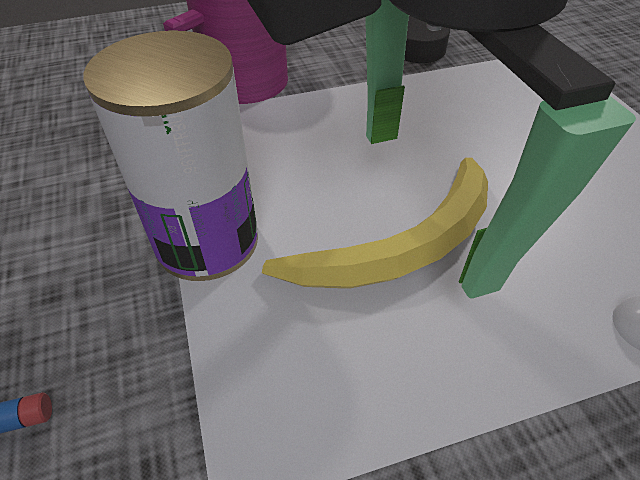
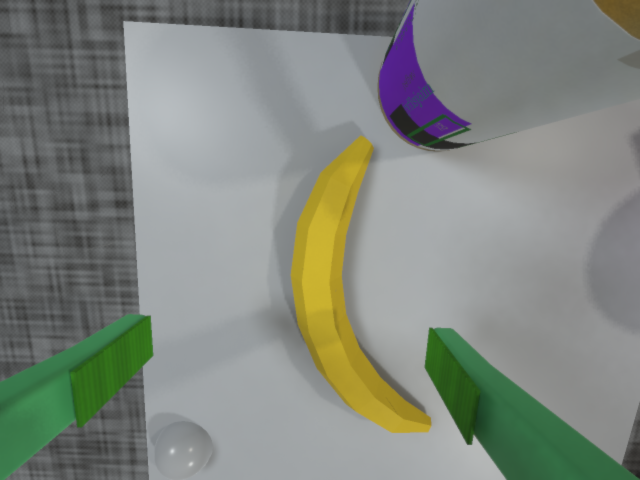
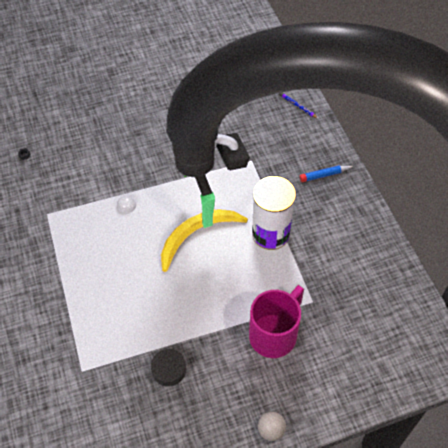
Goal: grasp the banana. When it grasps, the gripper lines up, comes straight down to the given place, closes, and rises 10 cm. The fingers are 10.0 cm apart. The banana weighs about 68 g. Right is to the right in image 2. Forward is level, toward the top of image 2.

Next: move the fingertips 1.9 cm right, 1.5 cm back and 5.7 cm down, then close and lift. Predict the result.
It's held firmly, and lifts cleanly.

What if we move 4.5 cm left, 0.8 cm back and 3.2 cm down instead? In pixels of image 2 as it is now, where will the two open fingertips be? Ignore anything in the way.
(98, 316) and (308, 326)
